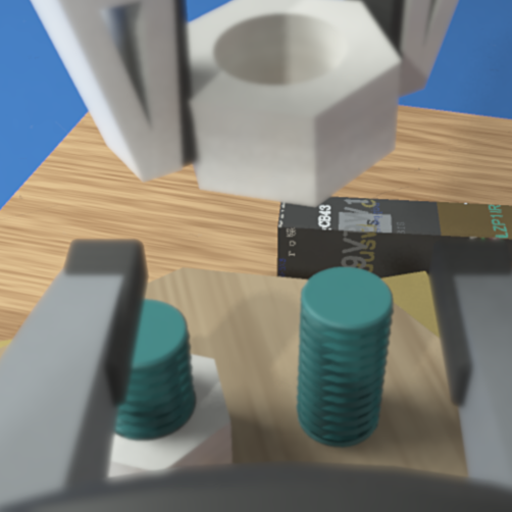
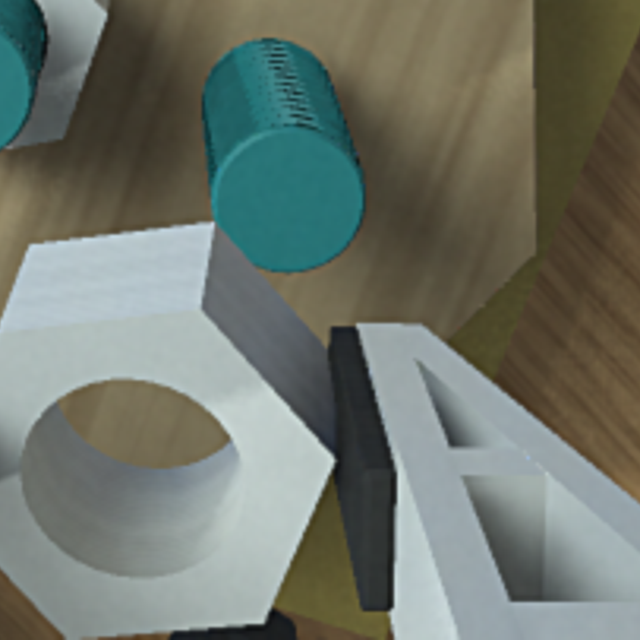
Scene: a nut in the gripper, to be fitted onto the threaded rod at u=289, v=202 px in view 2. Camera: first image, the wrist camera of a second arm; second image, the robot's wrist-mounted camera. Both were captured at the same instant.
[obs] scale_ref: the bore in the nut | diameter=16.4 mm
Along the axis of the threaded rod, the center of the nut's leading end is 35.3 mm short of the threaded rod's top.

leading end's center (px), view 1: [284, 136]
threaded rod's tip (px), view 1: [347, 294]
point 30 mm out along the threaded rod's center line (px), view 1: [360, 140]
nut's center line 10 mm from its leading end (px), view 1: [281, 72]
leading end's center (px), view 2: [152, 378]
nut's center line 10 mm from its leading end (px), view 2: [137, 451]
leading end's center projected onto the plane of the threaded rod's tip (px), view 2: [150, 207]
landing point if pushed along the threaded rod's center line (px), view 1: [281, 327]
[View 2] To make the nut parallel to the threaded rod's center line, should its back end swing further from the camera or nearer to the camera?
nearer
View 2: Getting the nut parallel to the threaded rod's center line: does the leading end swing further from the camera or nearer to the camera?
further
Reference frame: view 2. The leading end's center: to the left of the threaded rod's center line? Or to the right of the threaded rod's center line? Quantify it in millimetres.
14 mm left
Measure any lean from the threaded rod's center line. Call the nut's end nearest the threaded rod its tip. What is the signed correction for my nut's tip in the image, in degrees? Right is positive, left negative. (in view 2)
-7°
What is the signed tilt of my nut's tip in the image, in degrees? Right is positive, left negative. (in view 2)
7°
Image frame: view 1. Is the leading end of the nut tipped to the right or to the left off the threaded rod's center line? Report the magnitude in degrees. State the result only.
3° right
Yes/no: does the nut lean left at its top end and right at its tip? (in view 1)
yes
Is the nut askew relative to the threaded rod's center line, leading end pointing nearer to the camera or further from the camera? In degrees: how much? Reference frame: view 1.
7° further
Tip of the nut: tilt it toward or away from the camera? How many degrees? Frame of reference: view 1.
Toward, 7°
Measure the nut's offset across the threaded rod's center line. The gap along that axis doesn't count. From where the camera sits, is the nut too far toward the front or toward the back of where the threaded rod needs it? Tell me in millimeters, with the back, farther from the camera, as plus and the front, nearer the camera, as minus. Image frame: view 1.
-9 mm
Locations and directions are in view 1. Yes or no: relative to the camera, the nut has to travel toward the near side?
No
